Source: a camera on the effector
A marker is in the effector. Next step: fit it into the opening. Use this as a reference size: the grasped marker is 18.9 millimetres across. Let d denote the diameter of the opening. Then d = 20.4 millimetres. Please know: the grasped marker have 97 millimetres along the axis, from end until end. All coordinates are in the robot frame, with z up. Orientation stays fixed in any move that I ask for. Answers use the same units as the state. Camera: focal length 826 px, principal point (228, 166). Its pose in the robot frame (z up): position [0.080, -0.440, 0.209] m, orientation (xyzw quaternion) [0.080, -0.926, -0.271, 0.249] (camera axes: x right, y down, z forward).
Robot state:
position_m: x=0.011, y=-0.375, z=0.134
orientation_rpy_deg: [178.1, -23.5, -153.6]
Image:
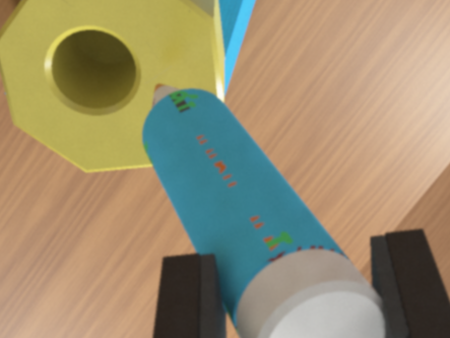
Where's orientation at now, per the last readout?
[178.1, -23.5, -153.6]
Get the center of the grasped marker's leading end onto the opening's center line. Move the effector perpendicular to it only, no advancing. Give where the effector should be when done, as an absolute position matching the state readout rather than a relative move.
x=0.025, y=-0.371, z=0.127
